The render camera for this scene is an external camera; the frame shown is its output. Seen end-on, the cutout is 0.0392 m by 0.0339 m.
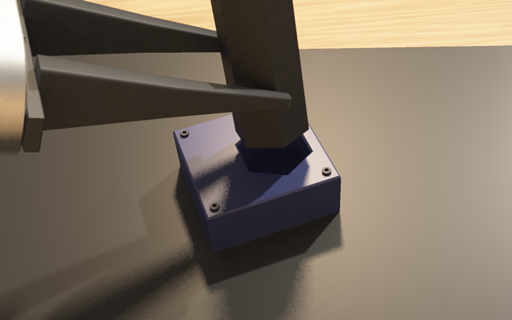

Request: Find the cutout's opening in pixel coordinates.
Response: (273, 147)
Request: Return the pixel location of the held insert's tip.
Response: (271, 130)
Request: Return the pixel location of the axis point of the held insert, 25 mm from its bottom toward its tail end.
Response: (264, 86)
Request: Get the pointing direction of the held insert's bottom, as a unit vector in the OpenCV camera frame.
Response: [0.15, 0.84, 0.53]
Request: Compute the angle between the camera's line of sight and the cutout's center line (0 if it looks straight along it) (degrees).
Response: 43.6
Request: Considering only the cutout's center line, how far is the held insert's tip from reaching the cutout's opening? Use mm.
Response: 12 mm
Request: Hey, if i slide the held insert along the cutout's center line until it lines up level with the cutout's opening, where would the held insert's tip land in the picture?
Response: (272, 146)
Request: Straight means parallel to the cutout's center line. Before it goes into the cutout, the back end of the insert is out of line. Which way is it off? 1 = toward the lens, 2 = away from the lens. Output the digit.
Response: 2
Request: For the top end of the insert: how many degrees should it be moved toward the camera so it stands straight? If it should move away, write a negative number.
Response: +15.2°
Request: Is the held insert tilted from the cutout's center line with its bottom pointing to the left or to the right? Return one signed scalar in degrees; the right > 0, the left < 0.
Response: +4.3
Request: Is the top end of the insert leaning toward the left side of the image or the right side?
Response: Left side
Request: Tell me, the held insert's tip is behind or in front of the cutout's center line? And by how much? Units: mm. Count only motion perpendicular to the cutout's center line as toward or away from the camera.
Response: 1 mm behind
